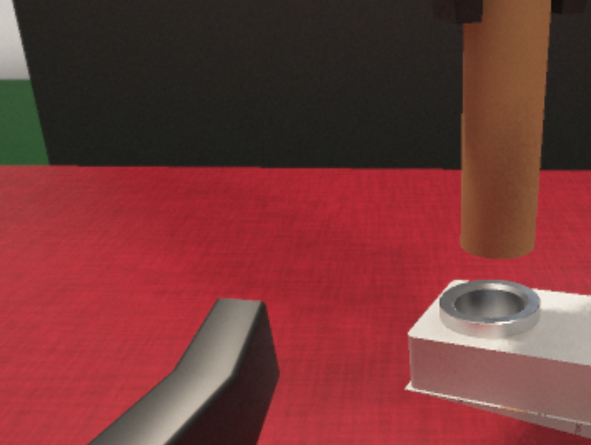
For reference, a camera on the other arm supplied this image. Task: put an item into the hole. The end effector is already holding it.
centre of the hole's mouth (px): [489, 299]
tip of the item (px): [497, 244]
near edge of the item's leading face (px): [497, 259]
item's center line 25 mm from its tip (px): [499, 188]
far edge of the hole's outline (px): [489, 285]
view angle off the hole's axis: 64 deg
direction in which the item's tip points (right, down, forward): [0.03, 0.89, 0.46]
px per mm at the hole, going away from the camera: 1.0
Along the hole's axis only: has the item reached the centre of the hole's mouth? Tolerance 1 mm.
no
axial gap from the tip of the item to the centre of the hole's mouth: 30 mm
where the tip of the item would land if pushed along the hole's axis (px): [497, 306]
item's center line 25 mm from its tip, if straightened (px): [497, 187]
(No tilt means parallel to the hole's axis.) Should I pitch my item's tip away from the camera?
No.
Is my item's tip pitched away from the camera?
Yes.
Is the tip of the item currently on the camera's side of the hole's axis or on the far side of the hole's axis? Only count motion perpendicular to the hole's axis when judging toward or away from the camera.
camera's side
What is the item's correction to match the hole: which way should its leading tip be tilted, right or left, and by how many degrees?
Right, 2 degrees
